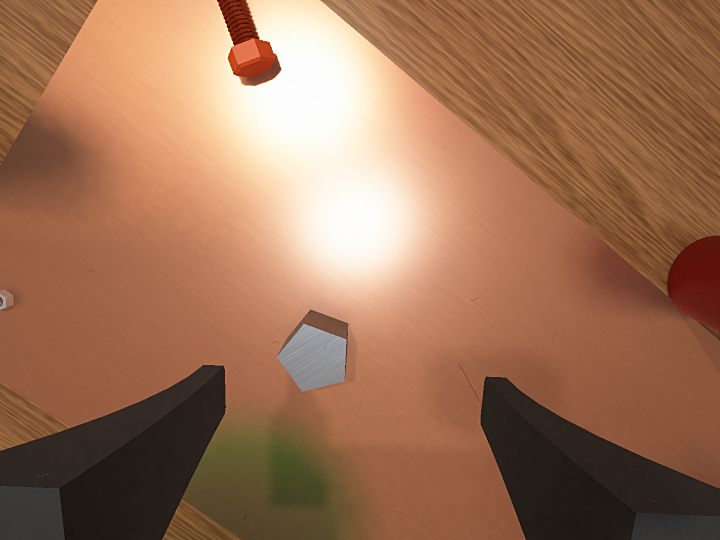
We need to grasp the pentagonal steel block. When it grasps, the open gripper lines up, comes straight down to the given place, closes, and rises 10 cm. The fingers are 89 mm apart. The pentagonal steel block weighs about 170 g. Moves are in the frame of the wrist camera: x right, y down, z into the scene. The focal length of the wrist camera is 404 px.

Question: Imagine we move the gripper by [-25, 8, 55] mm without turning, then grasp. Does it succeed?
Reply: No

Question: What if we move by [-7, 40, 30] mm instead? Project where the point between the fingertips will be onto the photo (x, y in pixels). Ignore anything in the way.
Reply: [337, 468]

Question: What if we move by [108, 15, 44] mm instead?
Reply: [592, 396]
